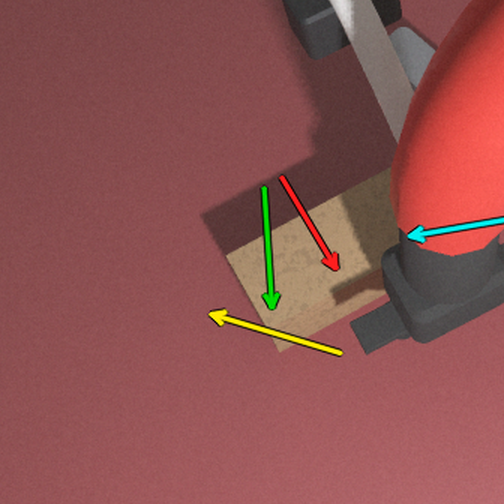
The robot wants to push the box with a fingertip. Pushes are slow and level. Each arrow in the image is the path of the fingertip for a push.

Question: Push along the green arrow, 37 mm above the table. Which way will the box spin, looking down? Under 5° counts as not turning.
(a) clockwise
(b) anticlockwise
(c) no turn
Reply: b
